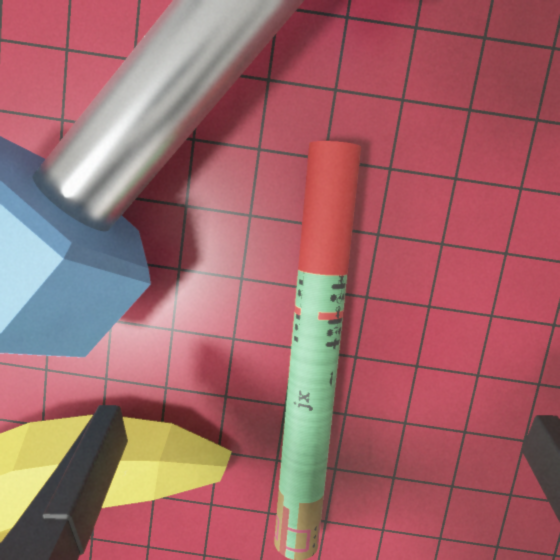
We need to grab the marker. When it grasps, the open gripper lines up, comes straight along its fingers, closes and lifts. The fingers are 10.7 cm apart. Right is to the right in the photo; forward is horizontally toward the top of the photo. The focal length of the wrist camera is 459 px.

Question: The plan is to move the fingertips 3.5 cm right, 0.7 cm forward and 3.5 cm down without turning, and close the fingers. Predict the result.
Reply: It's held firmly, and lifts cleanly.

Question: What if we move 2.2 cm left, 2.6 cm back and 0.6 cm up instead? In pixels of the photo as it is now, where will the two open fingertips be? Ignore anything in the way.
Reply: [39, 524] and [445, 535]

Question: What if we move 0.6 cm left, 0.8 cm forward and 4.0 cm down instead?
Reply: [146, 348] and [451, 354]

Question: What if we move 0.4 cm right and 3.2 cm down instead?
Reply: [171, 378] and [492, 385]

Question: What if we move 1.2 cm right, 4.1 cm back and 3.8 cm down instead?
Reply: [200, 480] and [495, 487]

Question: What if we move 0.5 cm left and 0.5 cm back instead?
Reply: [108, 441] and [506, 450]
